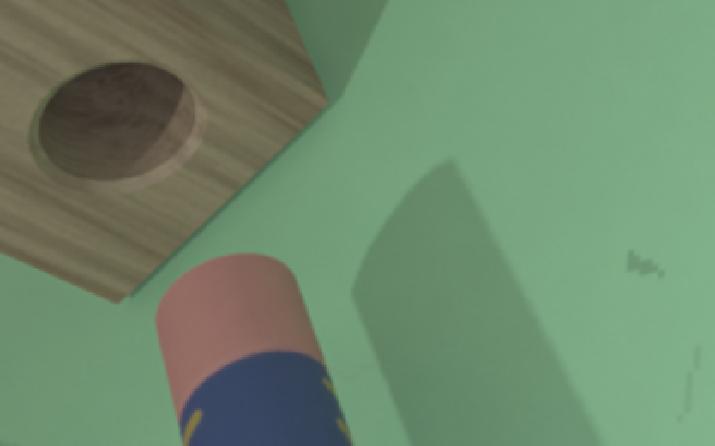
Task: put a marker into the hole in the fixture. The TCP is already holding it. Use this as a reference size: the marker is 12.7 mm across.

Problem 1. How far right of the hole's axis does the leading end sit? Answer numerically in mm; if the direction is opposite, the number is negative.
5
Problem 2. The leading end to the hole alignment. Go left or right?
left
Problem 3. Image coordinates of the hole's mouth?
(120, 128)
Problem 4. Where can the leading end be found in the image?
(226, 300)
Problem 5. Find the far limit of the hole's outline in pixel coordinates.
(135, 182)
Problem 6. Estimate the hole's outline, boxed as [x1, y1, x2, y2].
[39, 67, 197, 186]
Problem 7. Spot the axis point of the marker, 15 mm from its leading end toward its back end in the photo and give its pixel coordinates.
(259, 413)
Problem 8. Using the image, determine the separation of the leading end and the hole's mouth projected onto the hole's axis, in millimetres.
31 mm
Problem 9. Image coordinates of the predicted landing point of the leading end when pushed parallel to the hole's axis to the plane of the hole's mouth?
(171, 110)
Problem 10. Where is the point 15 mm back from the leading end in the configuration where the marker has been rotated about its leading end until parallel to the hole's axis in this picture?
(260, 414)
